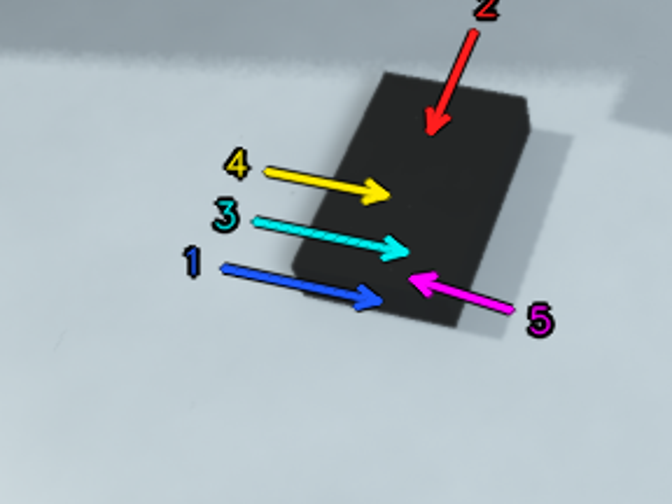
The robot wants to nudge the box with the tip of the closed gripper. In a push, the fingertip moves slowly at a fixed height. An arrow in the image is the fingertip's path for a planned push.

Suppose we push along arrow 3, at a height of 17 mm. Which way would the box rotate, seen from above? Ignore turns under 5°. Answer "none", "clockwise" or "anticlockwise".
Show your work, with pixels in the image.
The push goes from (256, 221) to (404, 252).
In the image, it goes mostly right.
The center of mass is at (418, 193). Projected to the push's height, it's at (416, 185).
The push's line passes below the center of mass.
Pushing right, below the center of mass, turns it counterclockwise.
Answer: anticlockwise
